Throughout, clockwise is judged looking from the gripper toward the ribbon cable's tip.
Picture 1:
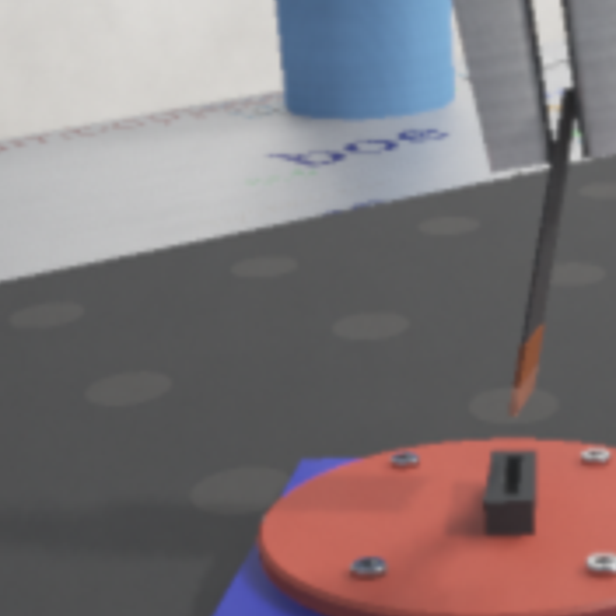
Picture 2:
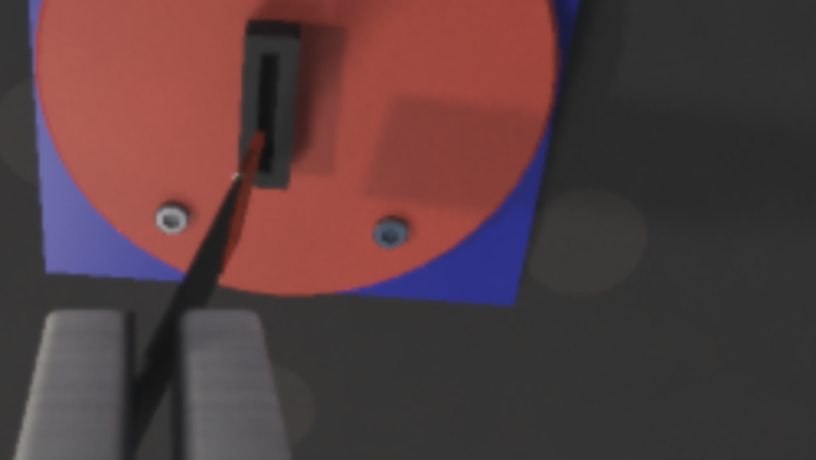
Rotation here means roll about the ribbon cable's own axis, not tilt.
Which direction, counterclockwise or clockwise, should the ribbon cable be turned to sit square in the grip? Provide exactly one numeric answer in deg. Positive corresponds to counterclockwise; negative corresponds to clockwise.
9
